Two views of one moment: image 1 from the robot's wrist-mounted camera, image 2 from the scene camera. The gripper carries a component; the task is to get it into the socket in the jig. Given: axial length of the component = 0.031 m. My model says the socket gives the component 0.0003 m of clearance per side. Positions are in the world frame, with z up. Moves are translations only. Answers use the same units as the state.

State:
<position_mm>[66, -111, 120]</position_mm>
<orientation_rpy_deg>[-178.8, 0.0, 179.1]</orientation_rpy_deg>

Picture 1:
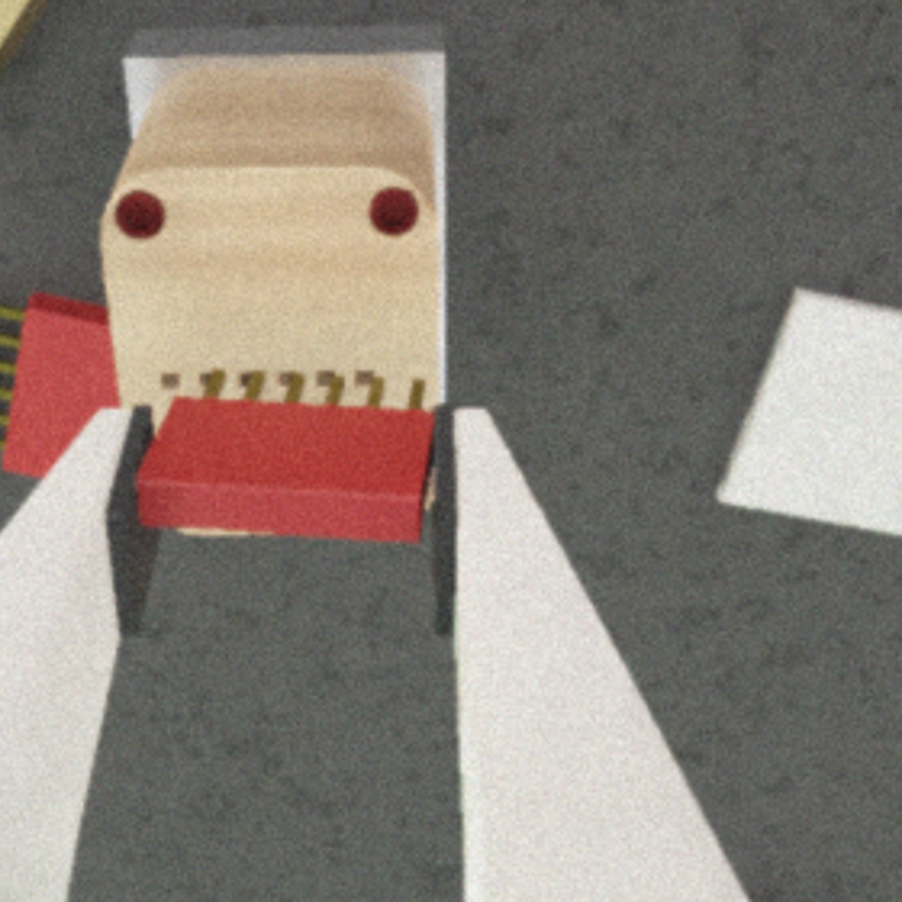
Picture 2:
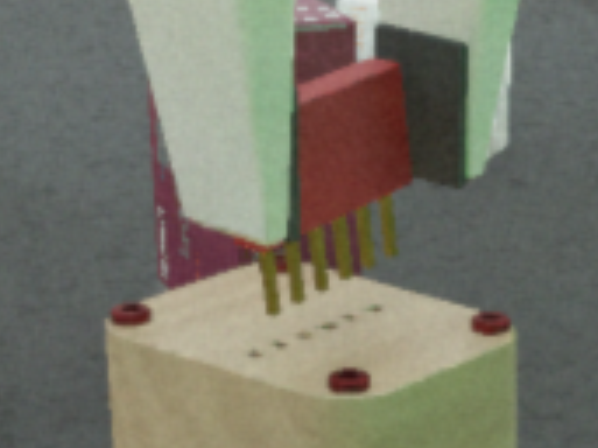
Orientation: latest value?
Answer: [-178.8, 0.0, 179.1]
